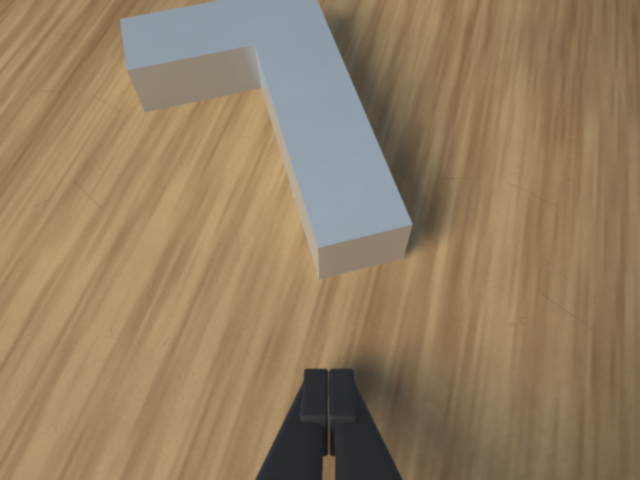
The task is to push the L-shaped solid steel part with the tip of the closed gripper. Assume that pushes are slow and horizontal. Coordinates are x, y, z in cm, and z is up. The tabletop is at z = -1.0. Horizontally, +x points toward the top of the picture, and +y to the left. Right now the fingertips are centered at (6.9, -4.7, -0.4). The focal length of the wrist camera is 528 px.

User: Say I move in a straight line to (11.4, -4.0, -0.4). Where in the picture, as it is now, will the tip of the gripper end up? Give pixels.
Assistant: (303, 231)

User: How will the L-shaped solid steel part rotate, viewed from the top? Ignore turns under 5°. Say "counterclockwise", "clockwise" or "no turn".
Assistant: no turn
